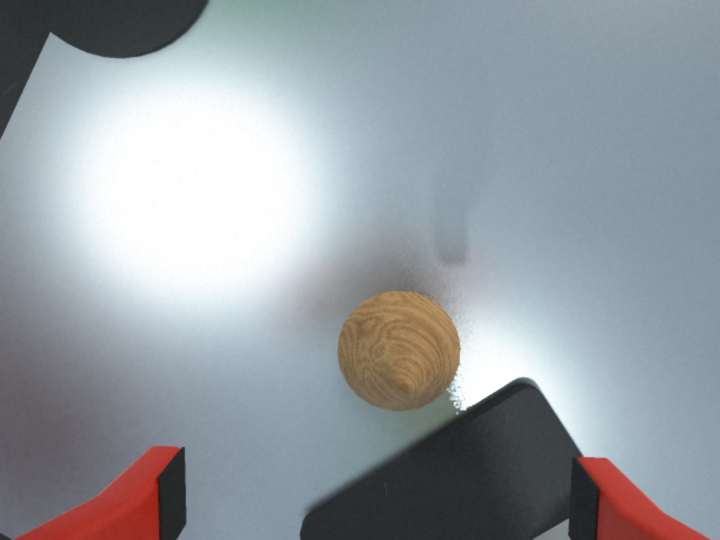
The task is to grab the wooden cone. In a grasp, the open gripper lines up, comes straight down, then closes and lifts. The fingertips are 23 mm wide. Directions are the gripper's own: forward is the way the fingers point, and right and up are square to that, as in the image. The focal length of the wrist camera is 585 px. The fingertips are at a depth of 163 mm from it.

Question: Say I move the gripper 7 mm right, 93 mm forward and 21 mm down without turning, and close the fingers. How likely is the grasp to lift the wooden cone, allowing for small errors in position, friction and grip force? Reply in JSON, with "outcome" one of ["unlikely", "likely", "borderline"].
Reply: {"outcome": "unlikely"}

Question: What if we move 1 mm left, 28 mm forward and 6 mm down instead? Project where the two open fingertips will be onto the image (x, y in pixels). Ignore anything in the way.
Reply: (211, 460) and (537, 469)

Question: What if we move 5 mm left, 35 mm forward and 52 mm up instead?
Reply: (204, 283) and (529, 289)
